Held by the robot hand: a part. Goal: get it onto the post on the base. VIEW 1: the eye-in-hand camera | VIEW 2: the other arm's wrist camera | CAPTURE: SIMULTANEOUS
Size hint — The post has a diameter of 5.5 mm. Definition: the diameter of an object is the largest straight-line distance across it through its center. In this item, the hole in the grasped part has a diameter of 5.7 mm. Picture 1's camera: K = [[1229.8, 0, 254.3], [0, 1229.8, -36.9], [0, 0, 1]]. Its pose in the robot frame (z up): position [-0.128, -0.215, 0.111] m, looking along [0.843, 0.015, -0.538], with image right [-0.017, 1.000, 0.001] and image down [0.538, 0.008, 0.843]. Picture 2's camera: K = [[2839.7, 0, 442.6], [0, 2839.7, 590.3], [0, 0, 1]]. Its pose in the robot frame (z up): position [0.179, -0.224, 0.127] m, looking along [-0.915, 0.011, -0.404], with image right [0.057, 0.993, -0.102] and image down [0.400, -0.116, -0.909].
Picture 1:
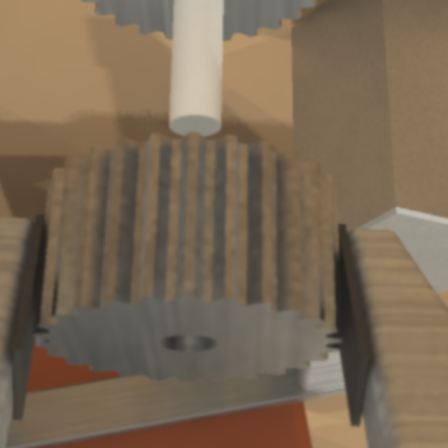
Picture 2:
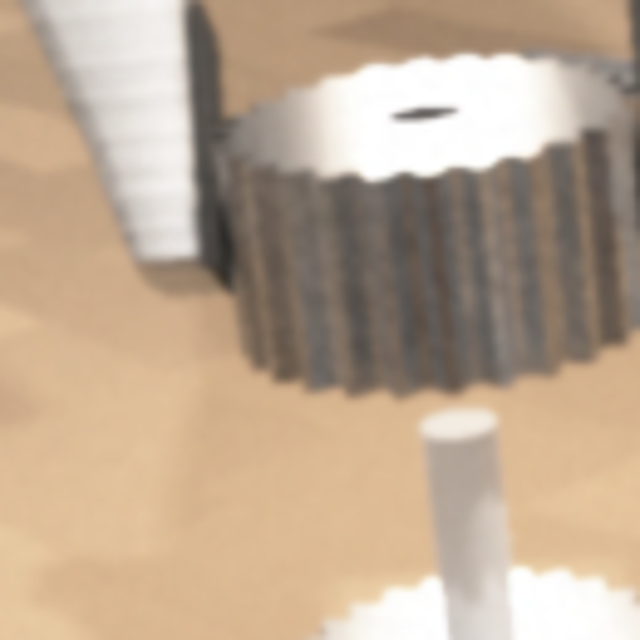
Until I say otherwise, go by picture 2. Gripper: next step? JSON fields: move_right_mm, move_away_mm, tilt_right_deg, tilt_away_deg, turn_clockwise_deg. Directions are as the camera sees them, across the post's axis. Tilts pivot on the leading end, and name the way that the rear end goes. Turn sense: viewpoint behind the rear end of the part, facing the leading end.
{"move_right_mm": 0.0, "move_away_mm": 0.0, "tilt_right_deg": 0, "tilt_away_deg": 0, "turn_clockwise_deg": 0}
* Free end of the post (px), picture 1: (195,126)
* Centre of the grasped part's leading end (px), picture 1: (193,192)
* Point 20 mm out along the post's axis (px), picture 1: (190,316)
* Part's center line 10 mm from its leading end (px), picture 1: (190,289)
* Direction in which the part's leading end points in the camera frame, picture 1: [0.00, -0.84, 0.54]
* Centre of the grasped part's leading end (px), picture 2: (447,325)
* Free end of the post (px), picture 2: (458,423)
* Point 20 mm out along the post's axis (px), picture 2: (429,149)
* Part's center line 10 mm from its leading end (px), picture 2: (432,187)
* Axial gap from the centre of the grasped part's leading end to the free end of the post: 7.4 mm
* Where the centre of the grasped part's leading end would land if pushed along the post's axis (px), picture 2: (458,423)
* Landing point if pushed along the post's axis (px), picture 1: (195,126)
